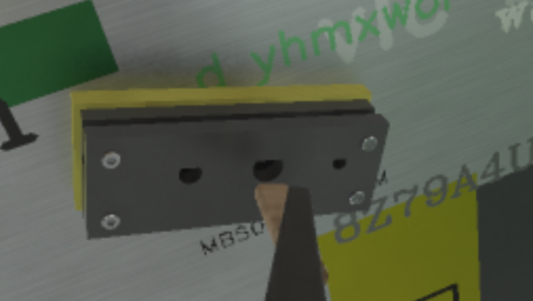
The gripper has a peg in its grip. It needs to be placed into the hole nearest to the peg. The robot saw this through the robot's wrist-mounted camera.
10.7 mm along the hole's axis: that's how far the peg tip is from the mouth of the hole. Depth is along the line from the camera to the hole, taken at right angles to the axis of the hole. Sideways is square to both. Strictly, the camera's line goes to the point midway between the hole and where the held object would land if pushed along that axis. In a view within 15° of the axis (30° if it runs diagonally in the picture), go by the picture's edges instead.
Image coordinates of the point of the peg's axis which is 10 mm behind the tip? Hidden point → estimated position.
[280, 213]

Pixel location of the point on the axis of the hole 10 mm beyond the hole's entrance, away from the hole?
[280, 189]

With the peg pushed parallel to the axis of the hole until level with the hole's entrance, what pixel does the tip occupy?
[257, 168]

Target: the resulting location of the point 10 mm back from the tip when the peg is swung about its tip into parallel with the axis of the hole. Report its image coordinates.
[284, 215]

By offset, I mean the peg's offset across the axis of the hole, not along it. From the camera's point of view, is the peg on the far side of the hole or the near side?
The near side

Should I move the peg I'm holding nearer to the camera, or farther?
I should move it farther.

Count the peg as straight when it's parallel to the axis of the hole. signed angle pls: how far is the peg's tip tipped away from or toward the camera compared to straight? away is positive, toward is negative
+7°

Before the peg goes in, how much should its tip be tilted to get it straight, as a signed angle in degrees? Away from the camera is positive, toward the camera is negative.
-7°
